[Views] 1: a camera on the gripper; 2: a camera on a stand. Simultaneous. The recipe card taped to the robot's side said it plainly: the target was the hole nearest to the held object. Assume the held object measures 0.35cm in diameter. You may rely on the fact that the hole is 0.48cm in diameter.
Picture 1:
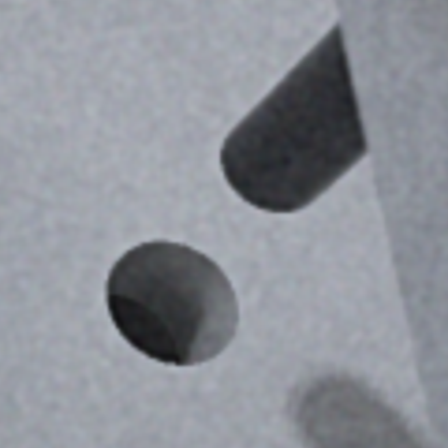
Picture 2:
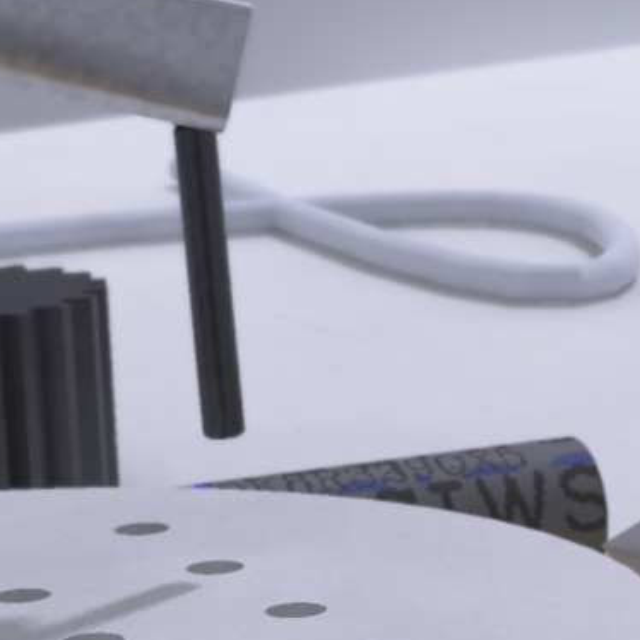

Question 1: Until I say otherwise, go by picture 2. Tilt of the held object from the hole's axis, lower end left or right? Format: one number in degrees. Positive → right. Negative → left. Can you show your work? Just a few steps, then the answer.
Lower end at [224, 436]
20 mm back along its center line: [200, 188]
If it were straight, that would be at [211, 188]
The difference has a component of 10.8 px left
At about 12.67 px/mm, that's 10.8 / 12.67 = 0.9 mm
Its tail end leans asin(0.9 / 20) = 3° that way, so its lower end points right
So: 3

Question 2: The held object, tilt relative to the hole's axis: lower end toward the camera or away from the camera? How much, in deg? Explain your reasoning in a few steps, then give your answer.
If it were straight, the held object would be seen about 78° from end-on
It's seen about 80° from end-on
Its tail end leans 80 - 78 = 2° away from the camera, so its lower end points toward the camera
So: 2 degrees toward

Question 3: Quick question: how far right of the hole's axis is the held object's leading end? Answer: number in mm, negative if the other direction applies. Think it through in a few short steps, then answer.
Lower end at [224, 436], hole at [214, 567]
Gap along the axis ≈ 10.7 mm
Pushed straight in, it lands at [231, 565]
Its miss has a component of 16.9 px right
Scale that way ≈ 12.4 px/mm
Offset = 16.9 / 12.4 = 1.4 mm
So: 1.4

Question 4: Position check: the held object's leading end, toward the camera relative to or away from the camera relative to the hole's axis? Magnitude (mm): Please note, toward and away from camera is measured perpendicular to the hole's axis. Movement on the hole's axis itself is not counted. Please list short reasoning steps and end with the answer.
Picture 2: lower end at [224, 436], hole at [214, 567]
Picture 1: lower end at [270, 167], hole at [172, 302]
Let g be the gap along the axis, d the offset away from picture 2's camera, and s the offset to the right in picture 2
s ≈ 1.4 mm
In picture 2 it looks 10.4 mm out along the axis: 0.97 g + 0.23 d = 10.4
In picture 1 it looks -1.1 mm across the axis (down is positive): -0.8 d - 0.61 s = -1.1
Solving: g = 10.6 mm, d = 0.3 mm
So: 0.3 mm away

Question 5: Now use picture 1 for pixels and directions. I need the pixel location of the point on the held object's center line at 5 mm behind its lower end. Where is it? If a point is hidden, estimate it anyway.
[321, 119]

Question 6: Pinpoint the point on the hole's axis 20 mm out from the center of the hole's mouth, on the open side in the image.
[388, 106]

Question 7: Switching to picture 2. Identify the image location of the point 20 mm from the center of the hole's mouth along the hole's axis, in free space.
[201, 323]

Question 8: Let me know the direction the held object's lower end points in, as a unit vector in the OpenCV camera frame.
[0.11, 0.97, 0.20]

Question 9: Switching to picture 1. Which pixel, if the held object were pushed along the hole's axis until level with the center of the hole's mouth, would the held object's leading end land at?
[165, 266]

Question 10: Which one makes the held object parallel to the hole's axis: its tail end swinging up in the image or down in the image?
up

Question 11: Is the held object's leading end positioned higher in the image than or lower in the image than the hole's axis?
higher
